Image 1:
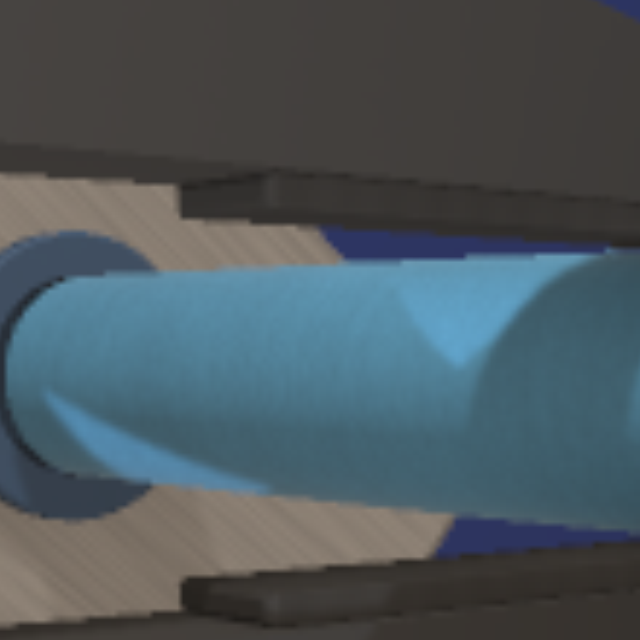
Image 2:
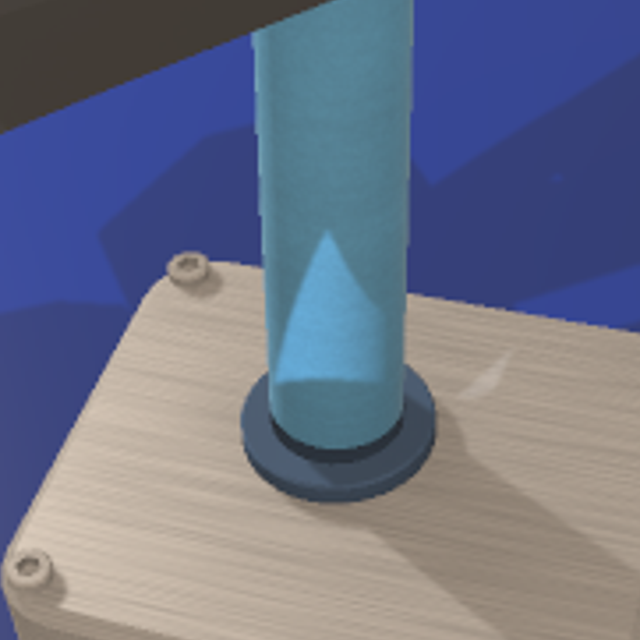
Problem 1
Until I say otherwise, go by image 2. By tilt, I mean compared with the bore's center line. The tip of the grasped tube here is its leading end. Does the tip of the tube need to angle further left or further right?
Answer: Further right

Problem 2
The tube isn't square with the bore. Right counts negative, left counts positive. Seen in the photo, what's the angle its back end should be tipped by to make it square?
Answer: 3°

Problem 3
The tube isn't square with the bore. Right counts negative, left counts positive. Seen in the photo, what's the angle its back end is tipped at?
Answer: -3°
